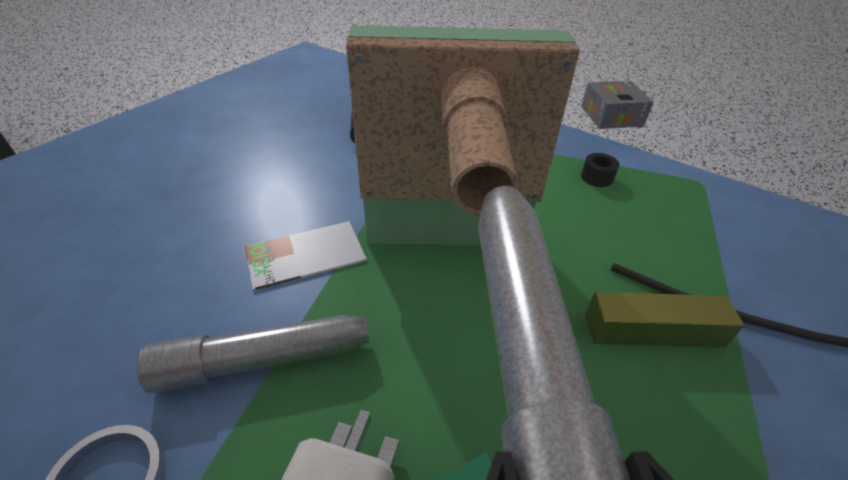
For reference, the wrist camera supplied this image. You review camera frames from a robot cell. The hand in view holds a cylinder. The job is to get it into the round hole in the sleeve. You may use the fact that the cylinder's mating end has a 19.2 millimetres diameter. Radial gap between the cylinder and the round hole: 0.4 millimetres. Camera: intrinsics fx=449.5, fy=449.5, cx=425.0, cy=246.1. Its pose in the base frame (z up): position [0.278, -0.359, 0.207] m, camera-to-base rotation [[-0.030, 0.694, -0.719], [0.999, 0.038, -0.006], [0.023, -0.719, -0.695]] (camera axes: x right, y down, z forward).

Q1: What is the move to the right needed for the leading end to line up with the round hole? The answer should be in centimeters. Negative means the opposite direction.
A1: -0.5
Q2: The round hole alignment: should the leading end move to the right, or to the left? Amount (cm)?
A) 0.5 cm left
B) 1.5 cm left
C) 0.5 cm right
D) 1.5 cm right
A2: A
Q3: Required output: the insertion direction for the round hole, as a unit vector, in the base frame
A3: [-1.00, -0.03, 0.00]
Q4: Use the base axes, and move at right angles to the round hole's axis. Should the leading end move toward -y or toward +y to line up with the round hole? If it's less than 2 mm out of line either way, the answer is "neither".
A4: -y
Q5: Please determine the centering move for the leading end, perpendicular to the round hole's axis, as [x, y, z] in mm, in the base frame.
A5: [0.1, -4.9, -2.1]
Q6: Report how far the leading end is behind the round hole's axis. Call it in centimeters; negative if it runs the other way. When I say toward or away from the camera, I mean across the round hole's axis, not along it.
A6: -0.1
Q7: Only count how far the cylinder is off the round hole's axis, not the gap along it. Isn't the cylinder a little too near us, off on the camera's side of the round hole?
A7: Yes
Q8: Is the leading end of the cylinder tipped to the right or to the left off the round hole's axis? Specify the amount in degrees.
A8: 1 degree left
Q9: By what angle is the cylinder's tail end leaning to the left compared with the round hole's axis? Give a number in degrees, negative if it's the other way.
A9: -1
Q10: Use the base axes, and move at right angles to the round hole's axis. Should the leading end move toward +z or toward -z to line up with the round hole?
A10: -z
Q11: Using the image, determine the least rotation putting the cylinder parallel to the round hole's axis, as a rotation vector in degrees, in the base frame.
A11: [0, 0, -1]
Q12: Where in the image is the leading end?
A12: (502, 201)
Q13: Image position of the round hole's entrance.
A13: (485, 190)
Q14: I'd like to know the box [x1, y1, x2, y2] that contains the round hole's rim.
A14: [457, 167, 512, 211]
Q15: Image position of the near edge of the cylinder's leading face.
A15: (500, 186)
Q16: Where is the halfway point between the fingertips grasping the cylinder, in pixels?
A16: (564, 464)
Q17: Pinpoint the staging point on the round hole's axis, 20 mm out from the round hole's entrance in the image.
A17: (490, 227)
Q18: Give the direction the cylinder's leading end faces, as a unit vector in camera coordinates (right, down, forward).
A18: [-0.02, -0.69, 0.72]
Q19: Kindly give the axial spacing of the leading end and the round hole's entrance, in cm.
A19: 0.9
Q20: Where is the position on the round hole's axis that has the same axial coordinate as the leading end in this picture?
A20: (487, 206)
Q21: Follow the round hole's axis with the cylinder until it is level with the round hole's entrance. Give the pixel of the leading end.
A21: (499, 186)
